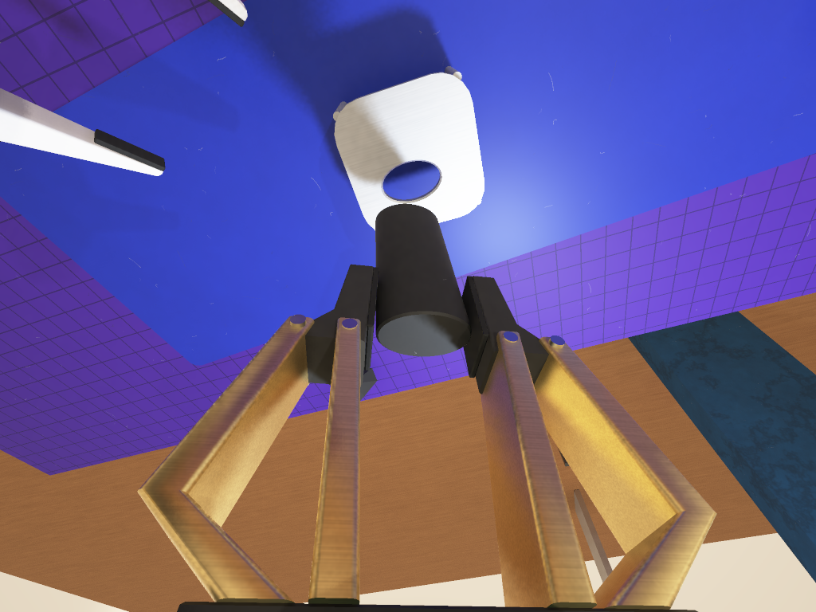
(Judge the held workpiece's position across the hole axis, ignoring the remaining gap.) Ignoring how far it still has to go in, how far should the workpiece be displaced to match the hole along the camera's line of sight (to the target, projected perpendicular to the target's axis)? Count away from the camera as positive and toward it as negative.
-10.1 mm
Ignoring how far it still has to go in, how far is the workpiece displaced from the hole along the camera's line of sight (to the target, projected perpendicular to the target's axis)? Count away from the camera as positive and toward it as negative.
+10.1 mm
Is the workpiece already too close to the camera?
No
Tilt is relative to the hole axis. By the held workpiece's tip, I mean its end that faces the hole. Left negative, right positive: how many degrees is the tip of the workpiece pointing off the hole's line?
-2°
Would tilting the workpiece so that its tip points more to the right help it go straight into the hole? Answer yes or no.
yes
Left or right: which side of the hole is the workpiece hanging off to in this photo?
left
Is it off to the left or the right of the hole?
left
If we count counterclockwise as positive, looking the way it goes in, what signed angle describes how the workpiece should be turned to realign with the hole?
23°
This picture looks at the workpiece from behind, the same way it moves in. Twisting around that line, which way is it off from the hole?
Clockwise.
